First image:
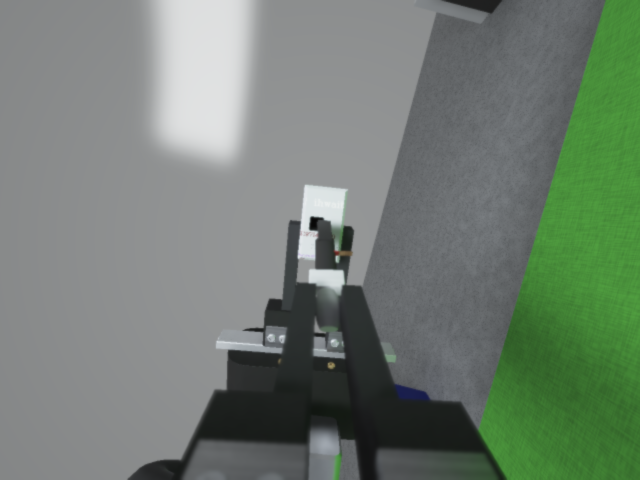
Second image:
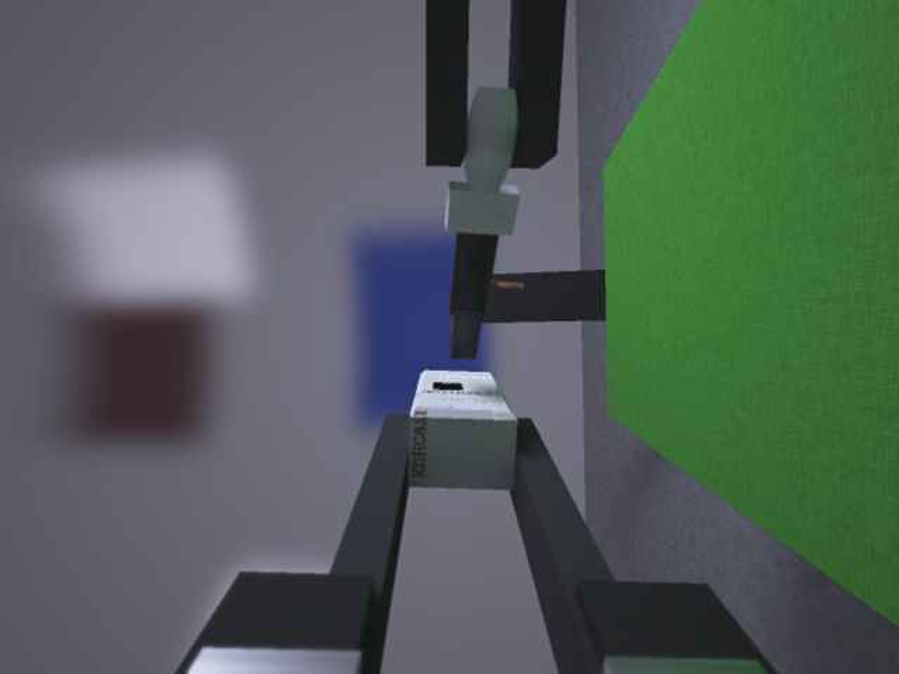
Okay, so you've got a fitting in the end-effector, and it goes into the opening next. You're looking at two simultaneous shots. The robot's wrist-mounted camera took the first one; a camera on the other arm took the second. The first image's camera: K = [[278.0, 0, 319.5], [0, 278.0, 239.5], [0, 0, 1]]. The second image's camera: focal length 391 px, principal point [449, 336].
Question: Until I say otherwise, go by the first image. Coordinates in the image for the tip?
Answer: [324, 225]
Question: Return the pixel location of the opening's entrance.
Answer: [316, 224]
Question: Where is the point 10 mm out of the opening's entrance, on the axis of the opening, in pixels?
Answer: [316, 226]
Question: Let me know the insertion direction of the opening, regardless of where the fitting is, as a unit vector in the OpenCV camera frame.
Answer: [-0.03, -0.19, 0.98]
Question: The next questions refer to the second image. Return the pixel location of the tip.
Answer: [462, 351]
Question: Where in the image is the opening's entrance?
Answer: [447, 386]
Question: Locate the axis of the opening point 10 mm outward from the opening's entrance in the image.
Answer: [449, 353]
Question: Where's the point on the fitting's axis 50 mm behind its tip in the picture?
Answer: [485, 176]
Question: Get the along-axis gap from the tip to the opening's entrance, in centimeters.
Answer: 1.0 cm
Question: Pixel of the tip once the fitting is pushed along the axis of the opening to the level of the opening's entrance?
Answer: [460, 385]
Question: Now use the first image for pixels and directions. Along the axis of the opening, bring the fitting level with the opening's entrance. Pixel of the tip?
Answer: [323, 222]
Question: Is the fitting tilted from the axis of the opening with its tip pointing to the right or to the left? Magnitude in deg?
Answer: right, 1°
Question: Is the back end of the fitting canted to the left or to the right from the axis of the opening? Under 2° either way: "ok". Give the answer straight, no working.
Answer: ok
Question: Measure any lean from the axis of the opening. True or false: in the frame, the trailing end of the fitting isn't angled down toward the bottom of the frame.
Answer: False
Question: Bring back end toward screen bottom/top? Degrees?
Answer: Toward screen top, 30°
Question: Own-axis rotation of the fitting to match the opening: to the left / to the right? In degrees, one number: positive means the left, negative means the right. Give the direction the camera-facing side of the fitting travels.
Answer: -3
